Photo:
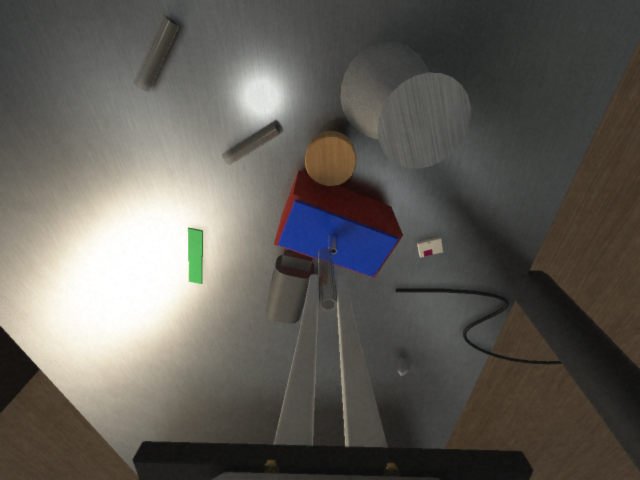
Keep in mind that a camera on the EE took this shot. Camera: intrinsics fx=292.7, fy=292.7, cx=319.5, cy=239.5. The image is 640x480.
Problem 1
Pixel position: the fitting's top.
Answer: [333, 251]

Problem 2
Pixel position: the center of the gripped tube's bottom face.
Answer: [325, 252]

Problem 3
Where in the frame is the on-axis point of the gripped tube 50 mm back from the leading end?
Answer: [328, 299]

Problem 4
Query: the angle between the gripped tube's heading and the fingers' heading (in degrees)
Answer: 11°

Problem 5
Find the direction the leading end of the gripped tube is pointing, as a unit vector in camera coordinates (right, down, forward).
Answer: [-0.02, -0.55, 0.84]

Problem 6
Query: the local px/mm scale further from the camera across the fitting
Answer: 1.1

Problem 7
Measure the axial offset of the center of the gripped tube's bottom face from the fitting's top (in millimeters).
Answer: 0.5 mm

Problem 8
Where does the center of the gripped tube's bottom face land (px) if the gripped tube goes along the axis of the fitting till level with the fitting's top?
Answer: [325, 252]

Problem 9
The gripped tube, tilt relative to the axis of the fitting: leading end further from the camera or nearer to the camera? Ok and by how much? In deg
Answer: 0°

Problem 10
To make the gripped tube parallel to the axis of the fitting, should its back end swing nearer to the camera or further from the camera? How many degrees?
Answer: 0°

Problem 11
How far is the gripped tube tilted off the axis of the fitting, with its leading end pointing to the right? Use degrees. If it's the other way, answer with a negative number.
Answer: -2
